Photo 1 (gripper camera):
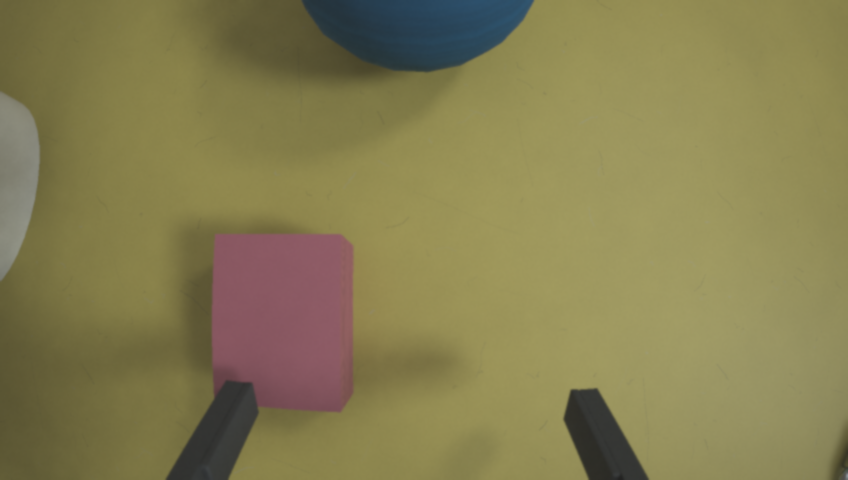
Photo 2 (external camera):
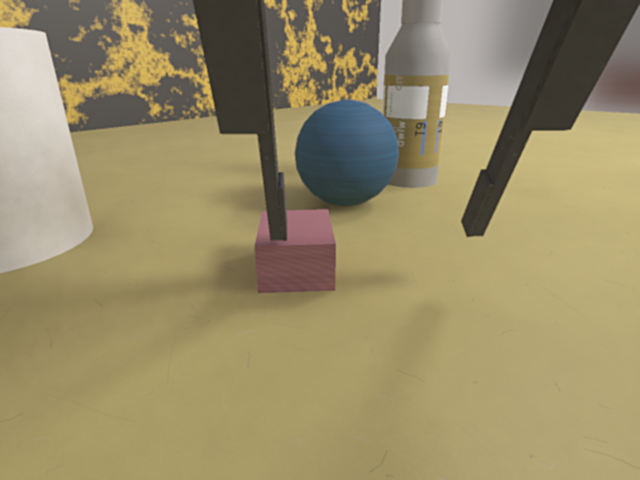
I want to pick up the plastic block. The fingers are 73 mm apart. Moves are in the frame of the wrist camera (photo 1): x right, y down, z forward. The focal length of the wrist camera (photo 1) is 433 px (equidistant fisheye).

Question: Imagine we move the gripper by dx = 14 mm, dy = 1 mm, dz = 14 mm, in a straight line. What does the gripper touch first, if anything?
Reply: The plastic block

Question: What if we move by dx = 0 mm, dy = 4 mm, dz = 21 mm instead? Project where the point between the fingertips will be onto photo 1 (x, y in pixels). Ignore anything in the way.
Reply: (413, 392)

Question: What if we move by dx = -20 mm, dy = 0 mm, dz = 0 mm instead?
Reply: (325, 404)

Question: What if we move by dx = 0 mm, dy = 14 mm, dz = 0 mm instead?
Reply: (411, 461)

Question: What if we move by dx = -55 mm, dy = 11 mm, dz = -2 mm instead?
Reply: (195, 435)

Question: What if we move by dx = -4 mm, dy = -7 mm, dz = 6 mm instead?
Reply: (396, 371)

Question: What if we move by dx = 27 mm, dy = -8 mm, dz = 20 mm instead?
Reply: (511, 350)

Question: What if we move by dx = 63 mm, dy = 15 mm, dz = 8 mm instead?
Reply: (640, 432)
